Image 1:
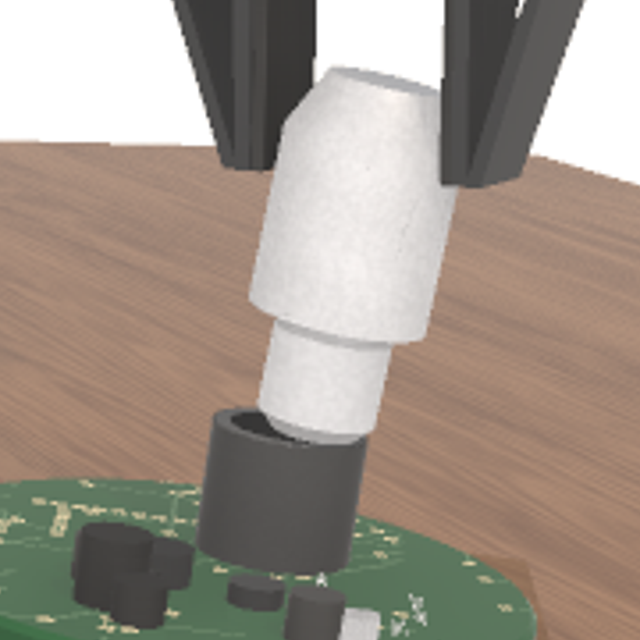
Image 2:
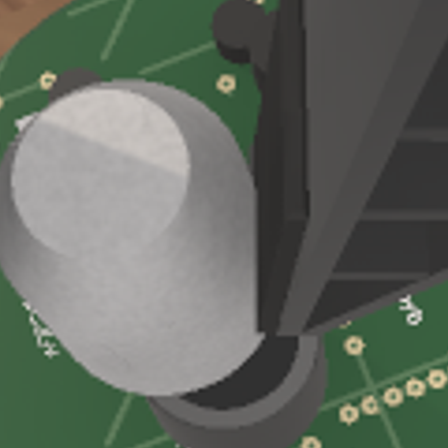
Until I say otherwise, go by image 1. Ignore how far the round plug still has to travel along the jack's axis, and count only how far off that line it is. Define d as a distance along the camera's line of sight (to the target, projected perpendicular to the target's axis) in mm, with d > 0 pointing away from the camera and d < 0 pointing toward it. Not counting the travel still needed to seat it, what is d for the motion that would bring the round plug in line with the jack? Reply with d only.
2.1
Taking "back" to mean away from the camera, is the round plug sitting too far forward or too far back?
too far forward
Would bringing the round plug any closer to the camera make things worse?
Yes
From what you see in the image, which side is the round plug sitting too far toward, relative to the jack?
The right
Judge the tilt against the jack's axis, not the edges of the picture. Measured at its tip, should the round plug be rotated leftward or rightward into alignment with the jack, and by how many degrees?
Rightward, 3°
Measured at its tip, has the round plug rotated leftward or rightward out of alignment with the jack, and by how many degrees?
Leftward, 3°
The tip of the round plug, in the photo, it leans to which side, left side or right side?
left
